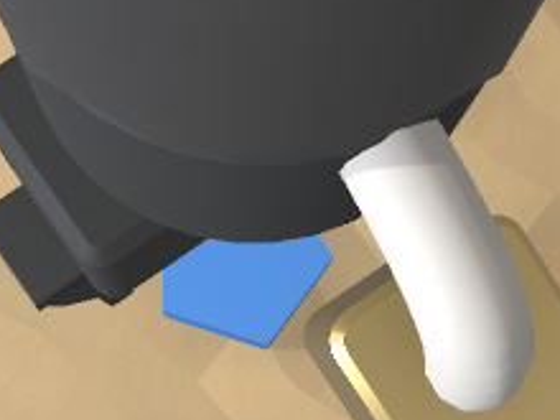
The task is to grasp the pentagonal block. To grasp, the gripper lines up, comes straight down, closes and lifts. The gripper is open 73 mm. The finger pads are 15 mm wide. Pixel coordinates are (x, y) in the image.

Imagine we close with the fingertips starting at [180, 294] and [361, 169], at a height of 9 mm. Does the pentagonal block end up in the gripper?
No.
